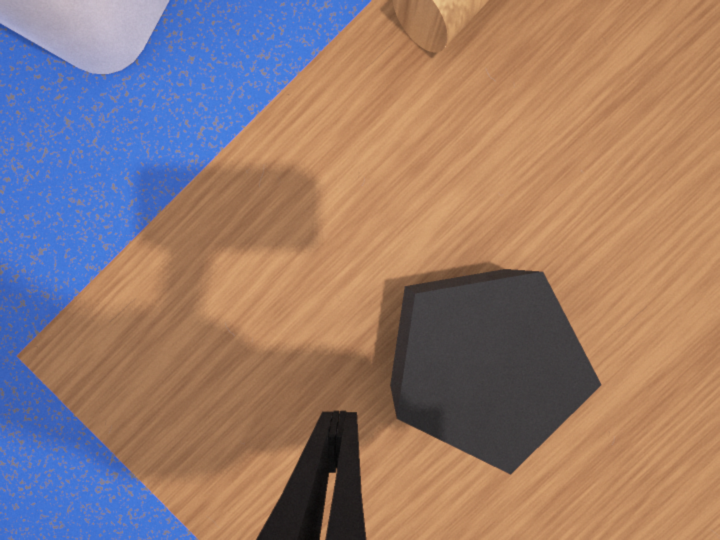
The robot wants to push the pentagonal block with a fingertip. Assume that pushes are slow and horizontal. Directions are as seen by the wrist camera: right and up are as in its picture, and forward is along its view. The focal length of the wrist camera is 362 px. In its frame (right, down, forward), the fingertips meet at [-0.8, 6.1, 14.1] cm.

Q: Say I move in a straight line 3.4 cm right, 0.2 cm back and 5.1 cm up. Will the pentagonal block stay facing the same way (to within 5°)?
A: No.

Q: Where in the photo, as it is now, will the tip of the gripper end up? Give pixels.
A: [427, 296]

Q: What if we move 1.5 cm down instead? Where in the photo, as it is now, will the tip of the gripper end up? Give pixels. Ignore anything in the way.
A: [340, 464]

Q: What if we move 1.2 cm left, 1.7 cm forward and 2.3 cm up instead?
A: [313, 356]

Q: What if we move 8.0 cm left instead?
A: [135, 426]

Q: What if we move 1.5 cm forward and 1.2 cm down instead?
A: [341, 440]

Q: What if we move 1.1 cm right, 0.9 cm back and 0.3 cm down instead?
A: [367, 445]

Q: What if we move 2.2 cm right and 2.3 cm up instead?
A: [396, 368]

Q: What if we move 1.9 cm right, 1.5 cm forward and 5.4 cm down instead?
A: [386, 536]
